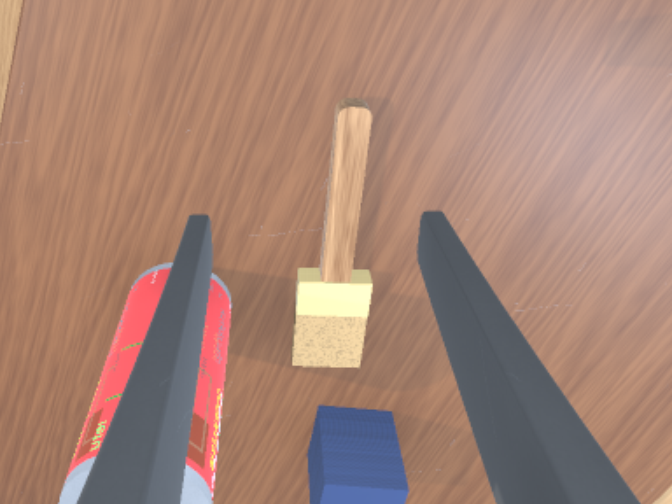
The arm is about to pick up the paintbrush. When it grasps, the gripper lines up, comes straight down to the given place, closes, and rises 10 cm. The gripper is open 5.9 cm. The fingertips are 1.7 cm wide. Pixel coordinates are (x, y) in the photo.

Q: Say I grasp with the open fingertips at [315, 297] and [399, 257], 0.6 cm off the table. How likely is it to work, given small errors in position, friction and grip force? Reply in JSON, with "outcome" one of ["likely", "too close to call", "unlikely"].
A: {"outcome": "unlikely"}
